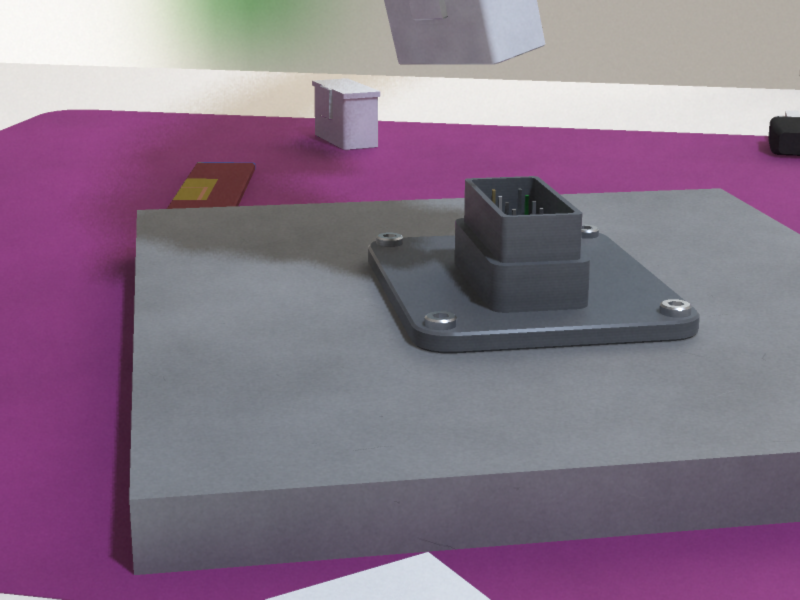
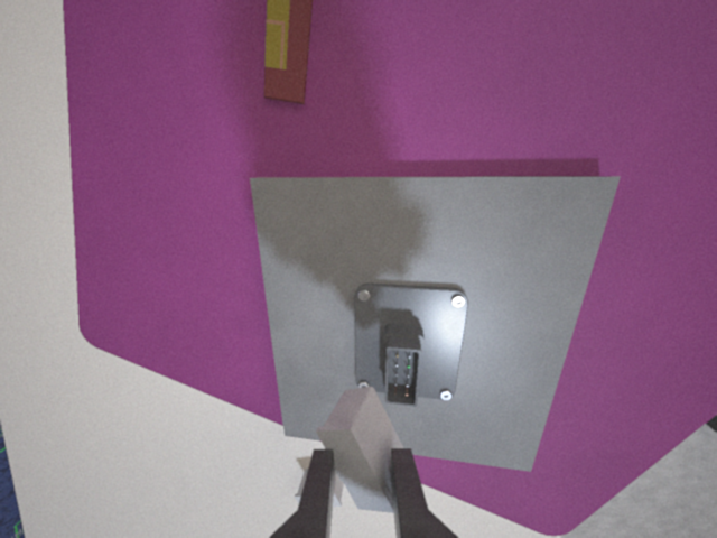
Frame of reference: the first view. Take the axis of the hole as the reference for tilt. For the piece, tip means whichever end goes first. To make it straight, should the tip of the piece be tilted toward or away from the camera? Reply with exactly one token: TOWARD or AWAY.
TOWARD
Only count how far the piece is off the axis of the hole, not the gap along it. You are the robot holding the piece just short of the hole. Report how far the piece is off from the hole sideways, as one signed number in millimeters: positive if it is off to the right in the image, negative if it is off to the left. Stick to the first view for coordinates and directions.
-11.5 mm
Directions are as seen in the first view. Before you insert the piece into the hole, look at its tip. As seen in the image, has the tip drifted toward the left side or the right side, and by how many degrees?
The right side, 13 degrees
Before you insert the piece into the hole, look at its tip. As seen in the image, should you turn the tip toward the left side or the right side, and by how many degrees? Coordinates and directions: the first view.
The left side, 13 degrees
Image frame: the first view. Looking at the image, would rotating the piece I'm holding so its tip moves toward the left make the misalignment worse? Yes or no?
No
